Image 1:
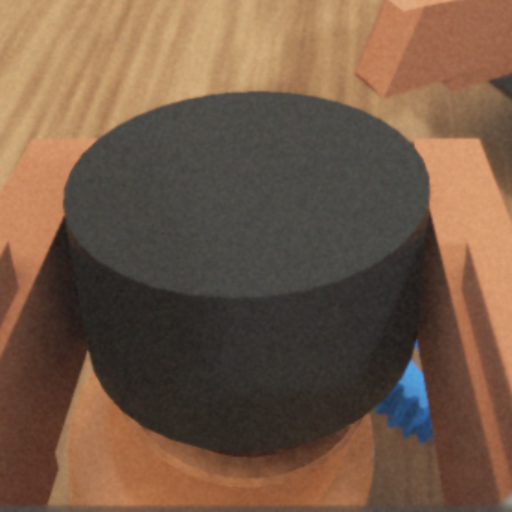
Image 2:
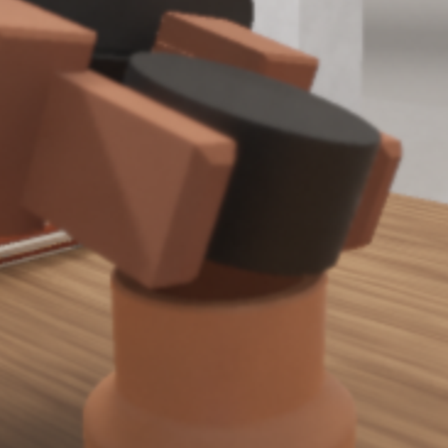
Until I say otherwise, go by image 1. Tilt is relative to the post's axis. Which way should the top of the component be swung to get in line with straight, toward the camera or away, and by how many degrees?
Toward the camera, 13.3°
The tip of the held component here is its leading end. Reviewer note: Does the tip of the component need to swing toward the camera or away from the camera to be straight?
The tip needs to swing 13.3° away from the camera.
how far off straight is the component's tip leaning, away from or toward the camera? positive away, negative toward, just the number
-13.3°
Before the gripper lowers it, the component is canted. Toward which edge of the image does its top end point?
Left
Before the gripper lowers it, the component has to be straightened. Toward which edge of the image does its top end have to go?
Right
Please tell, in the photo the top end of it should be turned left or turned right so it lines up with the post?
right
